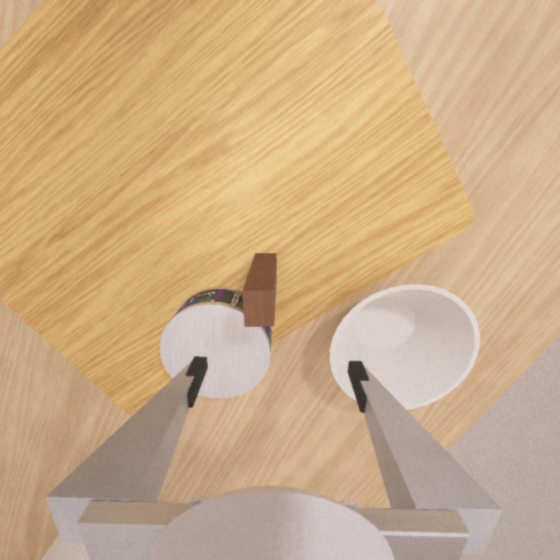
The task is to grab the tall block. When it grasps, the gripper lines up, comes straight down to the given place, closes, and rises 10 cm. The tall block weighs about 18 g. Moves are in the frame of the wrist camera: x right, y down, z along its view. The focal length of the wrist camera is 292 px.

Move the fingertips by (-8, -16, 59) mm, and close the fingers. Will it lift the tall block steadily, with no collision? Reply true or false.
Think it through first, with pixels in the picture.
Open fingertips: (217, 315) and (316, 318)
Their height above the table: 44 mm
Way in: clear.
Between the pads: nothing. They close 10 mm to the side of it.
Answer: false

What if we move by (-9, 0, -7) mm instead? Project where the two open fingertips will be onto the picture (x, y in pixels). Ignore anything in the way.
(185, 366) and (331, 370)

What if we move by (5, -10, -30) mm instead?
(201, 358) and (378, 363)
